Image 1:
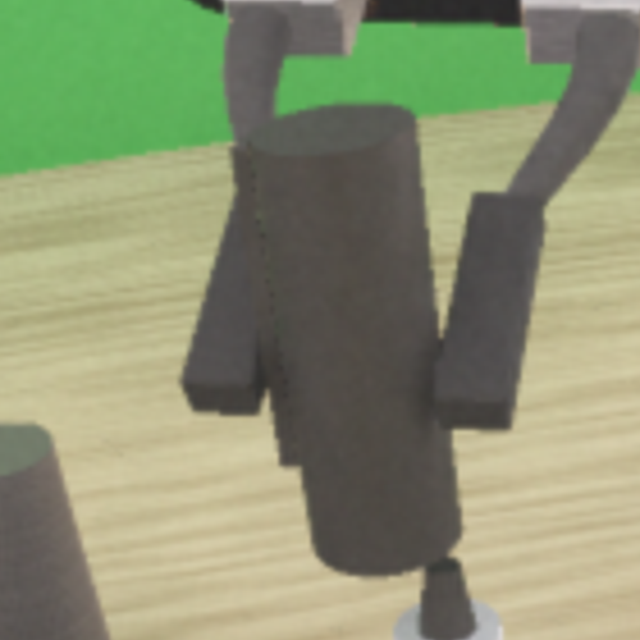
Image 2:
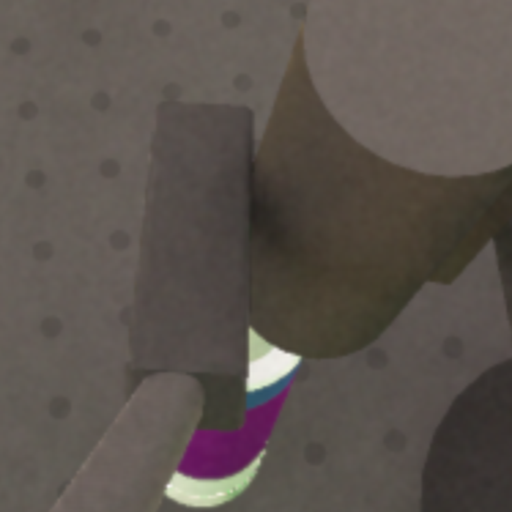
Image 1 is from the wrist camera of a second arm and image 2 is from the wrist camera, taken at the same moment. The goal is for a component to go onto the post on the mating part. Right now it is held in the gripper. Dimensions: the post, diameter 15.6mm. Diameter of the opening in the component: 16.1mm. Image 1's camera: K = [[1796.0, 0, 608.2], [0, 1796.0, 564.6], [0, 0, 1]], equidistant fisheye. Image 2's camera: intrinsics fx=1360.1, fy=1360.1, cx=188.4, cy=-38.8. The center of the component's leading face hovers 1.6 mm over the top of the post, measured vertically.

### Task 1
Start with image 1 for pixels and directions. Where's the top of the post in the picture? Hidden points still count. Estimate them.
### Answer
(442, 564)
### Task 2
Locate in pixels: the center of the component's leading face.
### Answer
(387, 538)
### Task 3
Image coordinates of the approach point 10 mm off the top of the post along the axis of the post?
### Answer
(437, 496)
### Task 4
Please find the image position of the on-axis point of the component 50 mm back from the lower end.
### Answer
(337, 170)
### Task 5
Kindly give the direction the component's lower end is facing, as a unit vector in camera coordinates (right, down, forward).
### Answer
[0.06, 0.85, 0.52]
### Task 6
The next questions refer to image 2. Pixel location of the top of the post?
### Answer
(243, 240)
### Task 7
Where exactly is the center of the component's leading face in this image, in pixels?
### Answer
(314, 267)
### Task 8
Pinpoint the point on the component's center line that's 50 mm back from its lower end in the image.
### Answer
(421, 76)
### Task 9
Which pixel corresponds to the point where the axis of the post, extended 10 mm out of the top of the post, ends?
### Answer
(249, 208)
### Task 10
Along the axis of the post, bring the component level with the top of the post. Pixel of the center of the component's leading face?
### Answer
(312, 271)
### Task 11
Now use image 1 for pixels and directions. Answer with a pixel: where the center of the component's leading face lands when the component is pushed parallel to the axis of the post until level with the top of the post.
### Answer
(388, 549)
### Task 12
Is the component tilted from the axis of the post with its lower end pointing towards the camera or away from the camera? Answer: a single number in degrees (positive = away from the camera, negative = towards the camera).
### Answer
-1
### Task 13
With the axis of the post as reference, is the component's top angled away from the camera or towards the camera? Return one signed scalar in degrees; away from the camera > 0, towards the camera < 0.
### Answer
1
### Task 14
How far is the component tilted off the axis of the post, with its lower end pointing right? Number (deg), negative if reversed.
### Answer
3
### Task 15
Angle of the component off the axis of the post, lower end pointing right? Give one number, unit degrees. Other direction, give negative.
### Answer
3
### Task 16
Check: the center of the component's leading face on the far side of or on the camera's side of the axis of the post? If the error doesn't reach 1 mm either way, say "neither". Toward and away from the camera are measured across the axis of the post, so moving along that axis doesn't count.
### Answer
Far side
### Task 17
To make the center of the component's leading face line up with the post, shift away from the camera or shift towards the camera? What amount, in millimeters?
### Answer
Towards, 4.8 mm
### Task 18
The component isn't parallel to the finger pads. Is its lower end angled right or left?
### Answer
Right
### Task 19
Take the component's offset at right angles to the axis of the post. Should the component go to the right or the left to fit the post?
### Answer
It should go to the right.
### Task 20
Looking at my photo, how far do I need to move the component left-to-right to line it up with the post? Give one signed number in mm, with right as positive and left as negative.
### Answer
+6.7 mm
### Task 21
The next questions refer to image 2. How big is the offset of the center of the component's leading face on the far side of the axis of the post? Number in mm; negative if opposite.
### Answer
-1.1
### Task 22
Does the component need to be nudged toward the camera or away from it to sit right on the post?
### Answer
Away from it
